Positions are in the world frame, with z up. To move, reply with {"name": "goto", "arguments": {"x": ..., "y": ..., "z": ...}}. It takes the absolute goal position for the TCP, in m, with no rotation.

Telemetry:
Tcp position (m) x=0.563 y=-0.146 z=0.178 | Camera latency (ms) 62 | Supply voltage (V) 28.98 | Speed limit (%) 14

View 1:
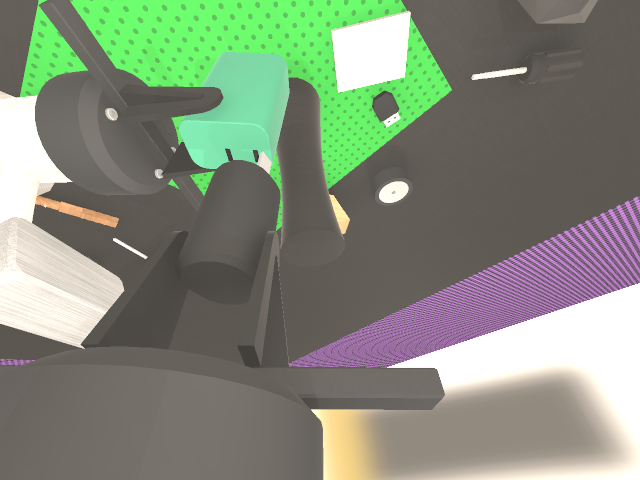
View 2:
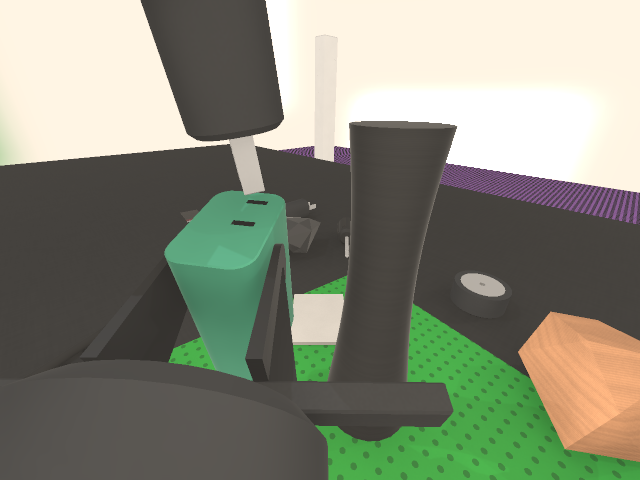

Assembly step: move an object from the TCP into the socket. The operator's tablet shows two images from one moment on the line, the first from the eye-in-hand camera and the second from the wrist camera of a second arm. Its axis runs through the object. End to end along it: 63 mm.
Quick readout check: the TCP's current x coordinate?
0.563

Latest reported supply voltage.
28.98 V
